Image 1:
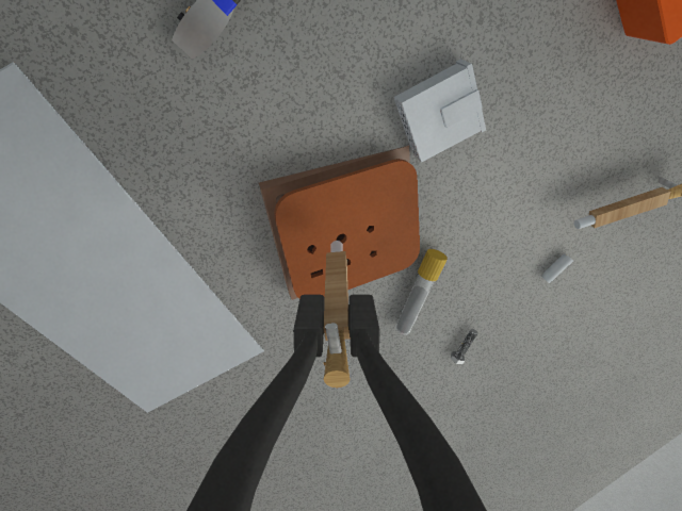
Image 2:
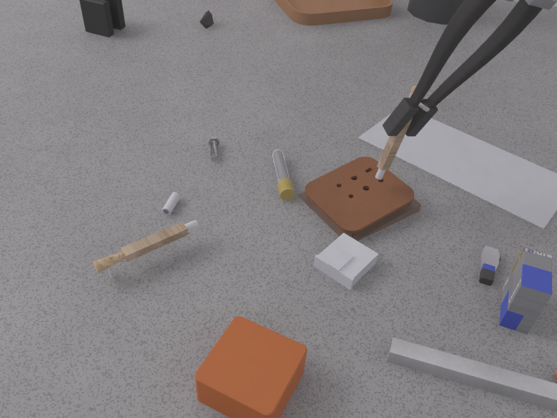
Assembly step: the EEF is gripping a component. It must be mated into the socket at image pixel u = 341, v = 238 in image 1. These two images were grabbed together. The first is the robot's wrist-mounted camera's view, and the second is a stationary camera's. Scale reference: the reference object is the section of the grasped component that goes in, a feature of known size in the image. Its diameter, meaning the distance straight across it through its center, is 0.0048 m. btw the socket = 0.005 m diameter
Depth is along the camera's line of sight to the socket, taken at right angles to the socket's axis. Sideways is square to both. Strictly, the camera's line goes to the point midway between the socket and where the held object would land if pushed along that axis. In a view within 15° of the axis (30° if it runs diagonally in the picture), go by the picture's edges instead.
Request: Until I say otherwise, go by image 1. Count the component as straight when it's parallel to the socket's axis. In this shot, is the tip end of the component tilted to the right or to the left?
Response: It's tilted to the right.

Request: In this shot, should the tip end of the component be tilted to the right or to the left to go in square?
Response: It should be tilted to the left.

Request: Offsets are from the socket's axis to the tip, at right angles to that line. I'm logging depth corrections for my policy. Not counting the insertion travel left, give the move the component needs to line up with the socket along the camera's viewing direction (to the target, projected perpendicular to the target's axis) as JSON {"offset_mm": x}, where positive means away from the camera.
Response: {"offset_mm": 6.8}

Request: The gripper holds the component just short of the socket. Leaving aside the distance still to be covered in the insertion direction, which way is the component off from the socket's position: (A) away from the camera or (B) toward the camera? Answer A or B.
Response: B

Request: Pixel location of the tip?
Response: [336, 245]

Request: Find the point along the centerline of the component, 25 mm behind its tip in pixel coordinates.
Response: [336, 284]

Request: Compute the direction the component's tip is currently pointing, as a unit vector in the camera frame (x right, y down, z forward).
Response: [0.00, -0.59, 0.81]

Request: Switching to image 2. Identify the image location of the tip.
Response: [378, 177]

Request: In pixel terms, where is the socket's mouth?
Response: [366, 188]

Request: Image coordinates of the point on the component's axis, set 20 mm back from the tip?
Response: [389, 152]

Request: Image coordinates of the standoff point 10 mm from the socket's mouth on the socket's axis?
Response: [367, 177]

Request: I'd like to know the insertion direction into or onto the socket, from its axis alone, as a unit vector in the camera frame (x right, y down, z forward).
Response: [0.04, 0.69, 0.72]

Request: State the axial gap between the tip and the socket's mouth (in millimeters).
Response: 10.5

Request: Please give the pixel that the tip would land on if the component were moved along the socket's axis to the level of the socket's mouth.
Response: [377, 188]

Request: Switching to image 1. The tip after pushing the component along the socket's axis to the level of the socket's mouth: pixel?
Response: [327, 233]

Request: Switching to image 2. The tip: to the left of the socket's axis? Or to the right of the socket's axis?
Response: right

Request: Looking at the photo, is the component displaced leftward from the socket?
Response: No
